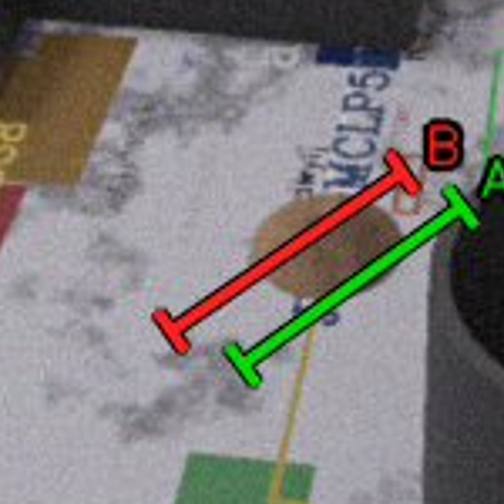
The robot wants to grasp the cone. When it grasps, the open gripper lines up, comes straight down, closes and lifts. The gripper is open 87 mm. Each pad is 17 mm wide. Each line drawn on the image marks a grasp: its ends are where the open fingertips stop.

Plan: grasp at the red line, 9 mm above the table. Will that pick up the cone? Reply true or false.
false
